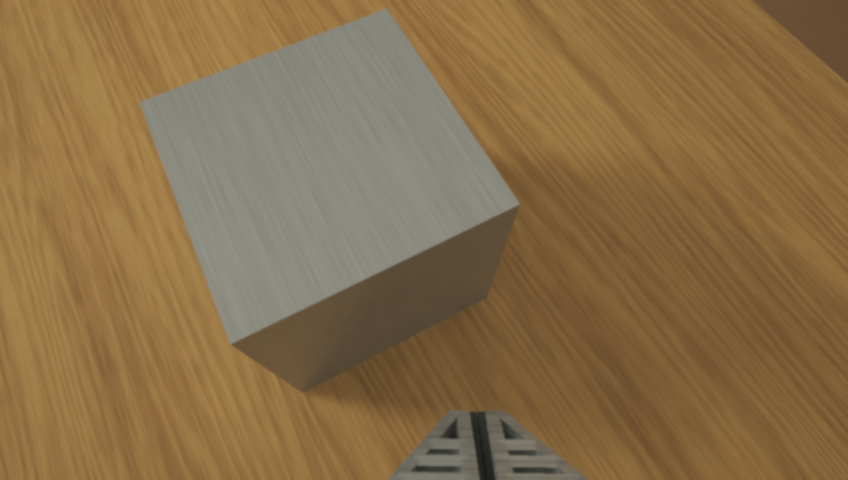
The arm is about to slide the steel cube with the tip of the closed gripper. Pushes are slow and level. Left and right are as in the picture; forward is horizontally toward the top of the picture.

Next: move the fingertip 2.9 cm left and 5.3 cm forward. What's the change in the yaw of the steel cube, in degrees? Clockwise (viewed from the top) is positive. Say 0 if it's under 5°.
0

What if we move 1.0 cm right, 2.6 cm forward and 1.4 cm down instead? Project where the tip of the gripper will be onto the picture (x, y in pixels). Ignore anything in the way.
(509, 318)

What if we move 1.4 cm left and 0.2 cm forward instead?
(402, 418)
